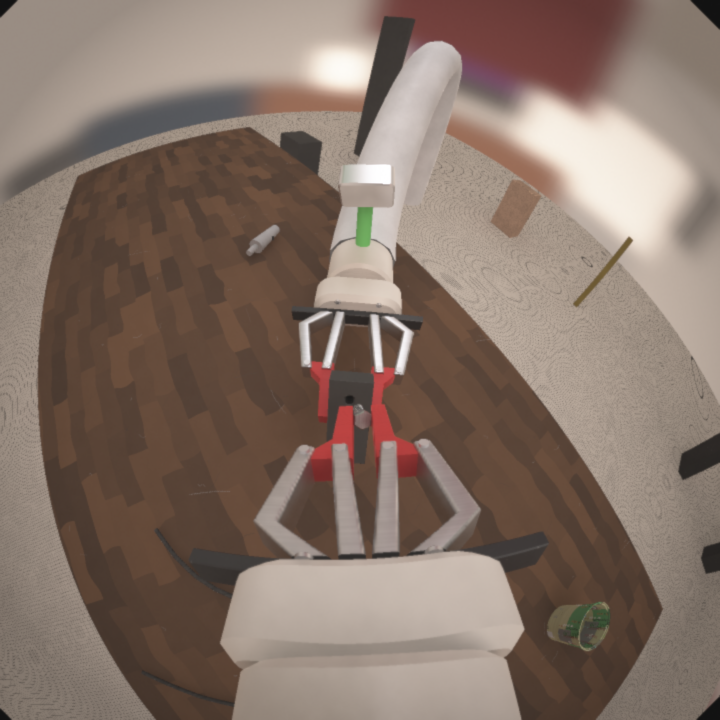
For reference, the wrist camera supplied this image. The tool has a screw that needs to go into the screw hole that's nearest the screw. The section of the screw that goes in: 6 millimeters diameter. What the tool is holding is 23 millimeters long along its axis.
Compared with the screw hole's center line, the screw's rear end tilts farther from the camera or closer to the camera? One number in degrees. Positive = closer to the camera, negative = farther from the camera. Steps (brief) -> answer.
Tip at (357, 408)
20 mm back along its center line: (362, 419)
If it were straight, that would be at (357, 426)
The difference has a component of 6.9 px closer to the camera
At about 1.59 px/mm, that's 6.9 / 1.59 = 4.3 mm
Its rear end leans asin(4.3 / 20) = 12° that way, so its tip points farther from the camera
Final answer: +12

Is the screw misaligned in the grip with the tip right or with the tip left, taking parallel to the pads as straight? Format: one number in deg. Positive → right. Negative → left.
-7

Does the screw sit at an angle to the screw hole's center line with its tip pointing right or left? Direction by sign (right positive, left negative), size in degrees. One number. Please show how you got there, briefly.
Tip at (357, 408)
20 mm back along its center line: (362, 419)
If it were straight, that would be at (357, 426)
The difference has a component of 4.4 px right
At about 1.86 px/mm, that's 4.4 / 1.86 = 2.4 mm
Its rear end leans asin(2.4 / 20) = 7° that way, so its tip points left
Final answer: -7

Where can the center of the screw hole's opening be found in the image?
(349, 400)

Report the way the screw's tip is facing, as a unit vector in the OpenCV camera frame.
[-0.10, -0.13, 0.99]

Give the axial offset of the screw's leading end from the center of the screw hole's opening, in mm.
12.2 mm

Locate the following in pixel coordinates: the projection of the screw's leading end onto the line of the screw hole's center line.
(348, 409)

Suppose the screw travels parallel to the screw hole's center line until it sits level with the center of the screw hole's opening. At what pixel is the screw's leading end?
(358, 399)

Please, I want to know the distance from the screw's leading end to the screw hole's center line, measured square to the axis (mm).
5.7 mm
